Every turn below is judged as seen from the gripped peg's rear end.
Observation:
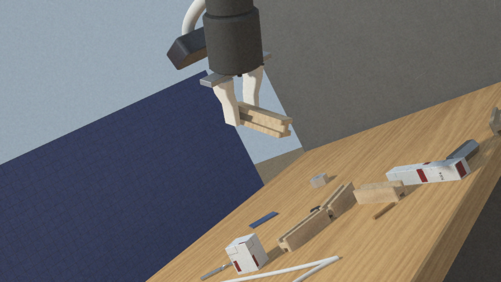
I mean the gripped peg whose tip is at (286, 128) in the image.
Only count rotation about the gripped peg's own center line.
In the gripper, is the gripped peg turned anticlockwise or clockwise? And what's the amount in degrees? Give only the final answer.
Anticlockwise, 17 deg
